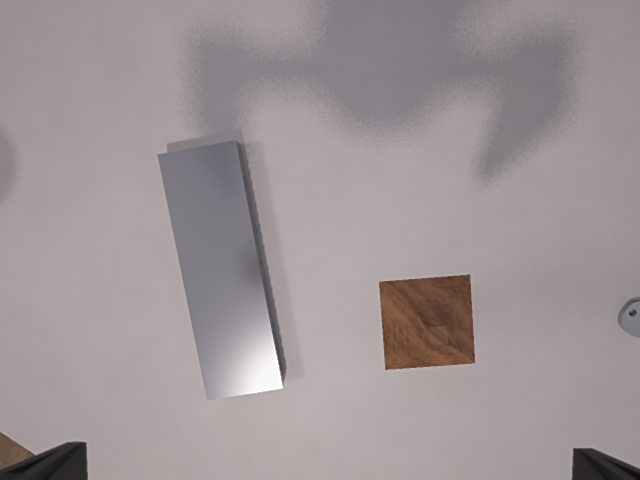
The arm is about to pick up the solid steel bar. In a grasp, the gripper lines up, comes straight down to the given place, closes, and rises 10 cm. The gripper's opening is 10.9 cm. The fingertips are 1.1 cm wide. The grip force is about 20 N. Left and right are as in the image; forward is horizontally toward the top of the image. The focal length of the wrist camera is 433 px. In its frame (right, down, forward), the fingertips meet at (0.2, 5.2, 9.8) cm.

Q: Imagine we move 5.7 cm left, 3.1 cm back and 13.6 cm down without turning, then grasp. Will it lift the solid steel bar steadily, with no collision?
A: No
